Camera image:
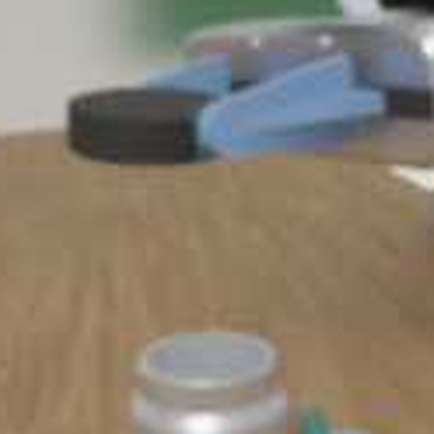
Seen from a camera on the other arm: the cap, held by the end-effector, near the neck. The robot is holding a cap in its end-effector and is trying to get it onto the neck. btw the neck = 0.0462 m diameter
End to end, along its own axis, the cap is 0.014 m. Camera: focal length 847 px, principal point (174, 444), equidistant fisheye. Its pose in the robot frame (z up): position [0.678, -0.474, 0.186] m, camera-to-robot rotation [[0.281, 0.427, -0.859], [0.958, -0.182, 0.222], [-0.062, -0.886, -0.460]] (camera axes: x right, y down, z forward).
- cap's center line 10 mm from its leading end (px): (148, 114)
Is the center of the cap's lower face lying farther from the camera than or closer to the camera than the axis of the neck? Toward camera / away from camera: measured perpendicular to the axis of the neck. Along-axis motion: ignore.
farther
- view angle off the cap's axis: 75.2°
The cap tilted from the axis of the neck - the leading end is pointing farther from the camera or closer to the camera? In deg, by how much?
farther, 7.6°
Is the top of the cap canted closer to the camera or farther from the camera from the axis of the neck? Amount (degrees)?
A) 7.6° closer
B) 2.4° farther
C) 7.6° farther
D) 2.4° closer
A
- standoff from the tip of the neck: 67.1 mm
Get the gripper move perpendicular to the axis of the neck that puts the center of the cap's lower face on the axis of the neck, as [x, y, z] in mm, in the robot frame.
[17.5, 10.2, 0.0]
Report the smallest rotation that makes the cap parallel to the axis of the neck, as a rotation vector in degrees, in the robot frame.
[3, -9, 0]
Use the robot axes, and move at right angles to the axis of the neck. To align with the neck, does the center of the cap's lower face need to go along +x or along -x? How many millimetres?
Unclear from this view: probably between 13.0 mm +x and 24.0 mm +x. A closer look or another angle would help.
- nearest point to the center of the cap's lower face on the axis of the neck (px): (196, 147)
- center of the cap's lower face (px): (147, 144)
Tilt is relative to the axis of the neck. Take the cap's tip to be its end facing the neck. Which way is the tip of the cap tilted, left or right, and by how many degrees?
Left, 5.0 degrees
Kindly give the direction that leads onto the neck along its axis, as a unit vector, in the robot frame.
[0.00, 0.00, -1.00]
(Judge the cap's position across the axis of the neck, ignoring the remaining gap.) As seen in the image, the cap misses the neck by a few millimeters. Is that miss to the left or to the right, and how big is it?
To the left, 14.6 mm
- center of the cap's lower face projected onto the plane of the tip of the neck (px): (162, 342)
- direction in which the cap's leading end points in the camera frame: [-0.03, 0.82, 0.57]
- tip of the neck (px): (207, 355)
